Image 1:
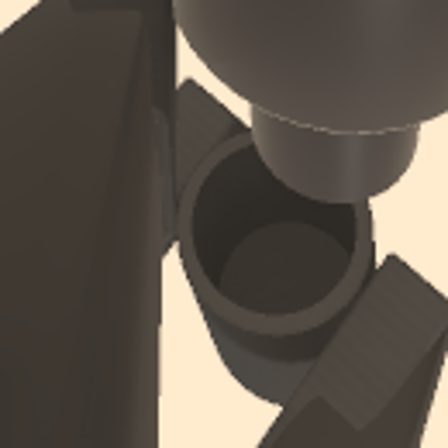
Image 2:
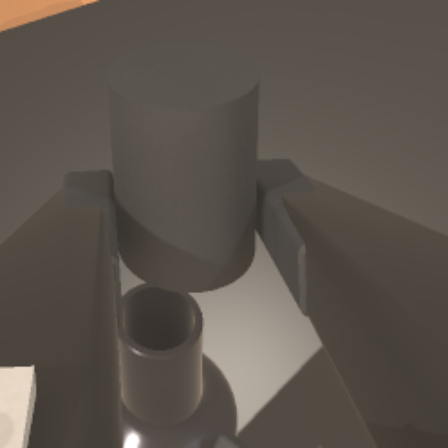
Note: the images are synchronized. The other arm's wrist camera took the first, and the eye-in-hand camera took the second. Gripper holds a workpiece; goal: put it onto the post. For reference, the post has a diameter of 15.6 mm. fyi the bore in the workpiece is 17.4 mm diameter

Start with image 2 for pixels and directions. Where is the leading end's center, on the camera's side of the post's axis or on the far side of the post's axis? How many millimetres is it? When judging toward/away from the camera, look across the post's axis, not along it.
3 mm to the camera's side
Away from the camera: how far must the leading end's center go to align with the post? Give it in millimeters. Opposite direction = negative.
3
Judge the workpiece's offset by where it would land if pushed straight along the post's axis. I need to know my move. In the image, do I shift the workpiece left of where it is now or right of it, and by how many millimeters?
Left of it, 5 mm
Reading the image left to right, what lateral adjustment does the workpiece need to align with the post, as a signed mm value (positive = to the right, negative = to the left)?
-5 mm
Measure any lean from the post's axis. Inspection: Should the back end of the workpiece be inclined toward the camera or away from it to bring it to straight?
The back end should be inclined 7° toward the camera.
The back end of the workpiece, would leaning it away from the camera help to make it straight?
No
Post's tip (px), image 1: (333, 122)
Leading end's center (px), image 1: (273, 224)
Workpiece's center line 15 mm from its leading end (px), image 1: (284, 271)
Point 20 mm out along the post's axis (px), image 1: (328, 219)
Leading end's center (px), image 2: (185, 243)
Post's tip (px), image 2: (157, 317)
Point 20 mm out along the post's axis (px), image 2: (155, 233)
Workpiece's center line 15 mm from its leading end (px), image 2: (183, 160)
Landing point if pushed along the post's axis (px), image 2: (185, 335)
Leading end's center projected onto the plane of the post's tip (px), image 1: (272, 121)
